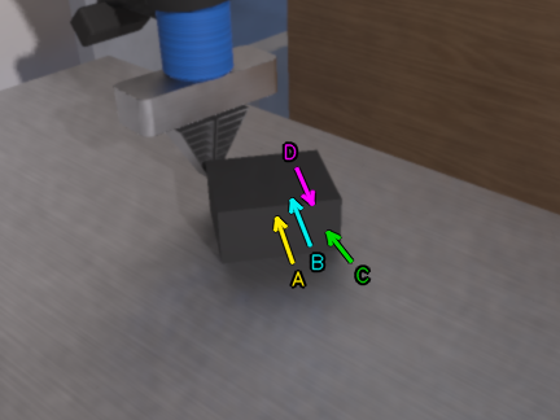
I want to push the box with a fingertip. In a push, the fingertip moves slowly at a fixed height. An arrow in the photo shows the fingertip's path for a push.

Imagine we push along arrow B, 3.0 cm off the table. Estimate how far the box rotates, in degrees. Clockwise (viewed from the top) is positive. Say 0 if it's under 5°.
-24
